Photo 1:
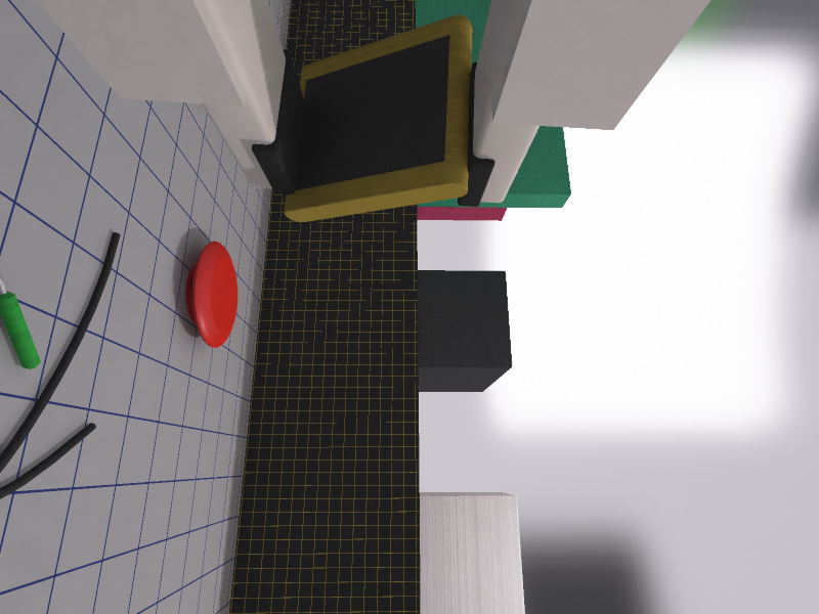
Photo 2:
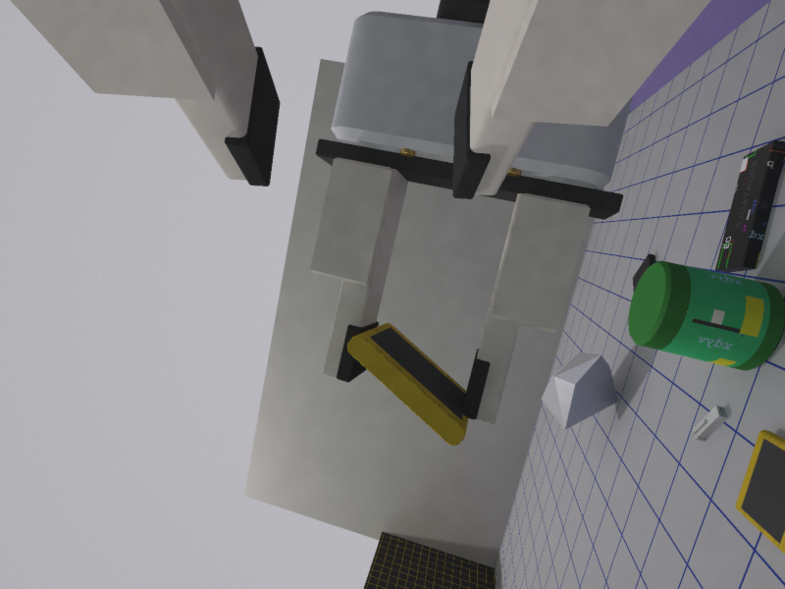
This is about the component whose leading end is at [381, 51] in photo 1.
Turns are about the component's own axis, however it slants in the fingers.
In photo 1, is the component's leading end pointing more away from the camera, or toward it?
Away
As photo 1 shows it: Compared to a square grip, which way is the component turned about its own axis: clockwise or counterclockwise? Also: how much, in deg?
27° counterclockwise
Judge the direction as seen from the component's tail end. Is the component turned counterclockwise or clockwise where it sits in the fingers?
Counterclockwise
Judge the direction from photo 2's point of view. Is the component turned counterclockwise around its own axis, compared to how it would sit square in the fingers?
No
